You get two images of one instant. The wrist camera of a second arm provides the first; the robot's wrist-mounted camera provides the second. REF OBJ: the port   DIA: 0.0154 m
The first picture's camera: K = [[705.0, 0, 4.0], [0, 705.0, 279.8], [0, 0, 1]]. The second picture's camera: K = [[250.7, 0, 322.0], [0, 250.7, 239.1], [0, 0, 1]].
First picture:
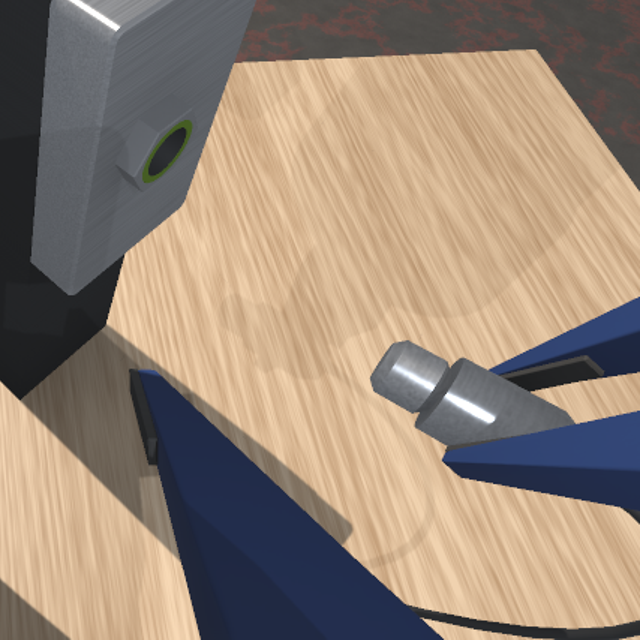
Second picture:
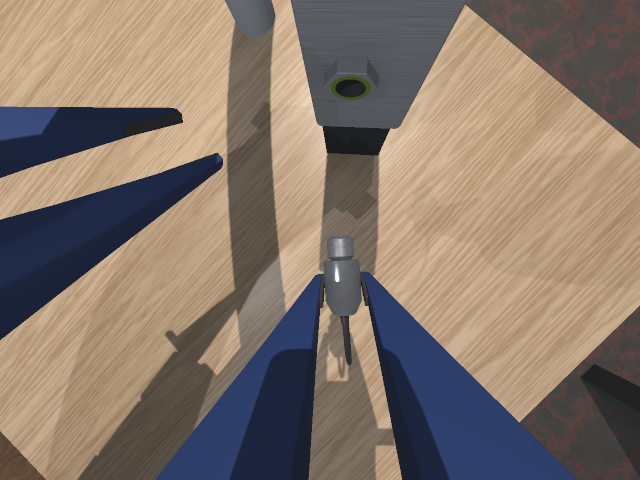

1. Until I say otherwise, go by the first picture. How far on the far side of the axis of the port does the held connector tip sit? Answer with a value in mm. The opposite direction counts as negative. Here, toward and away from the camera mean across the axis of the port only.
12.5
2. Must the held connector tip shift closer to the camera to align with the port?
yes
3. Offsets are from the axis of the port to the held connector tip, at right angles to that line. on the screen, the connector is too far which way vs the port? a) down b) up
a
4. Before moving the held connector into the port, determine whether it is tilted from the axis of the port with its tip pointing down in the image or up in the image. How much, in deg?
9° down
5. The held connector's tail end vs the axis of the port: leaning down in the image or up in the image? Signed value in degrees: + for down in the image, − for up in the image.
-9
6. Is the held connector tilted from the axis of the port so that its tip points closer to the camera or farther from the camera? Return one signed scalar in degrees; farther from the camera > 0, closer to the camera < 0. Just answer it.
-2
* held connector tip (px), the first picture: (381, 361)
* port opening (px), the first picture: (167, 152)
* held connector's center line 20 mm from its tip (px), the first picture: (464, 406)
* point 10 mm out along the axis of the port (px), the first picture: (196, 173)
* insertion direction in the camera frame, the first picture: [-0.68, -0.62, 0.39]
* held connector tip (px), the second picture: (339, 235)
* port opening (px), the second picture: (350, 88)
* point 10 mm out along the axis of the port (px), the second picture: (349, 108)
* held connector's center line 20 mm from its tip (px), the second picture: (341, 271)
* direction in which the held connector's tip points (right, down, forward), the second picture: [-0.06, -1.00, 0.07]
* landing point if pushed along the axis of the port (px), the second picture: (349, 105)
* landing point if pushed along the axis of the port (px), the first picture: (155, 191)
